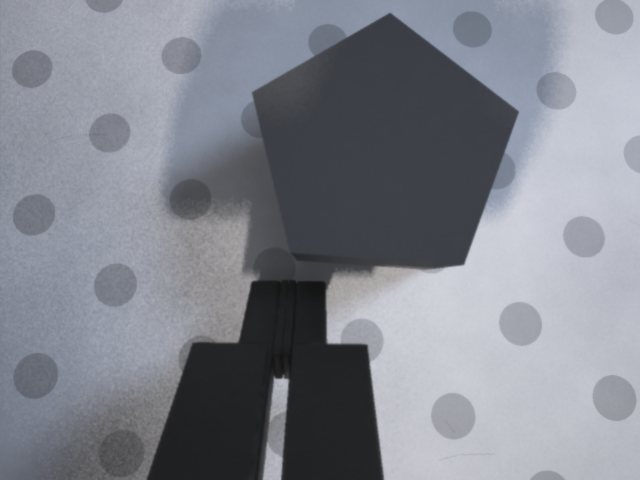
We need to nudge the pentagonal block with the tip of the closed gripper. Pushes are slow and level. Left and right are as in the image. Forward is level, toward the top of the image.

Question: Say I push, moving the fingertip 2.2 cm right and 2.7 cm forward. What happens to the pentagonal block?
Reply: It slides along with almost no turn.
